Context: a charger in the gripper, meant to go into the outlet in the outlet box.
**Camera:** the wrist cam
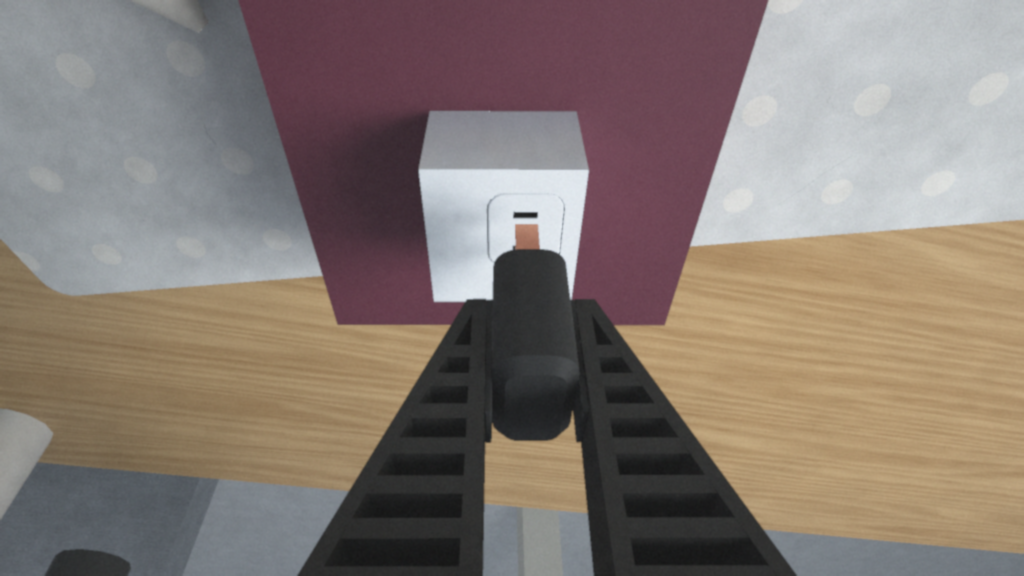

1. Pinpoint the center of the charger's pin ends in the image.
[525, 242]

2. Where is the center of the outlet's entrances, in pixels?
[524, 232]

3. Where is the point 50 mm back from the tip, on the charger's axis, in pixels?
[532, 392]

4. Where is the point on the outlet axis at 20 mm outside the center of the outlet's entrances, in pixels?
[527, 278]

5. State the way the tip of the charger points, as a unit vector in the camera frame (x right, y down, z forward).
[-0.01, -0.72, 0.69]

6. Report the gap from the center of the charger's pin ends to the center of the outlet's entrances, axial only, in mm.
9 mm

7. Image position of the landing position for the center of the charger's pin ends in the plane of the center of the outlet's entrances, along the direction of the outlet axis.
[524, 222]

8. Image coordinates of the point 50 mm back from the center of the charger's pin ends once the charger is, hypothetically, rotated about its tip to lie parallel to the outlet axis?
[533, 389]

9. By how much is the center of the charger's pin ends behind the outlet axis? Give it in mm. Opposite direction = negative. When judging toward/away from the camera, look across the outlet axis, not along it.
-4

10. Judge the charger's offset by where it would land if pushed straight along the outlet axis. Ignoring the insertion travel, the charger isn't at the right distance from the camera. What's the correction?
Move it farther from the camera.

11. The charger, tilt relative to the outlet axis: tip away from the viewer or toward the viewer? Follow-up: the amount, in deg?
toward, 1°

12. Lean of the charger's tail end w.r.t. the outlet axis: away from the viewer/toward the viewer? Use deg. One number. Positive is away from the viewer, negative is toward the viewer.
1

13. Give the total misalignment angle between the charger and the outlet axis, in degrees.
1°
